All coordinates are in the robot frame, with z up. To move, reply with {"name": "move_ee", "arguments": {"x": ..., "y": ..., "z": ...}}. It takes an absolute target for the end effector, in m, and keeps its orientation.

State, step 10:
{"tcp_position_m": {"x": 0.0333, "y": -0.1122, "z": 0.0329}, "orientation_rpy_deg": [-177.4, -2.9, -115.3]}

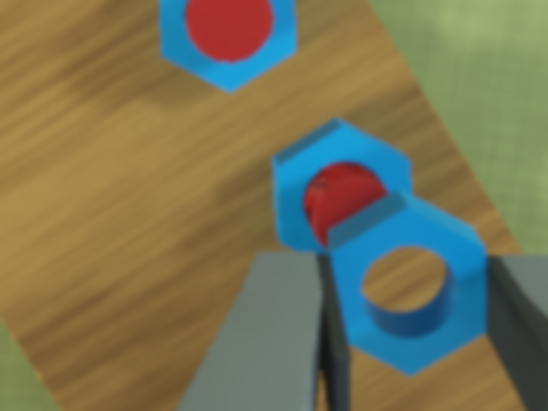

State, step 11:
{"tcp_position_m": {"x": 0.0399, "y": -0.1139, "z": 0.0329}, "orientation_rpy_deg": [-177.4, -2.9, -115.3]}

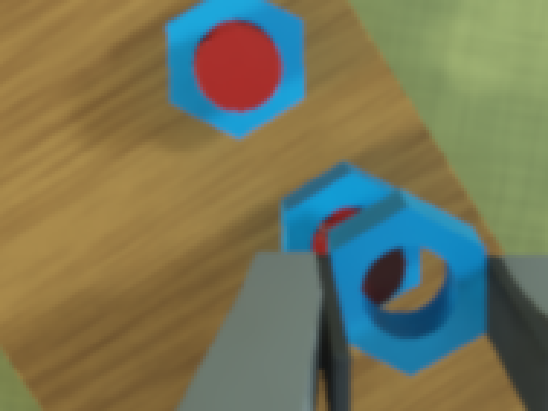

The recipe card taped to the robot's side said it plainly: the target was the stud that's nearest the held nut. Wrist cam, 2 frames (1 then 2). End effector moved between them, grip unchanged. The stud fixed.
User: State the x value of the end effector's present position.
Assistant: 0.0399 m
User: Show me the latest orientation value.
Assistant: [-177.4, -2.9, -115.3]
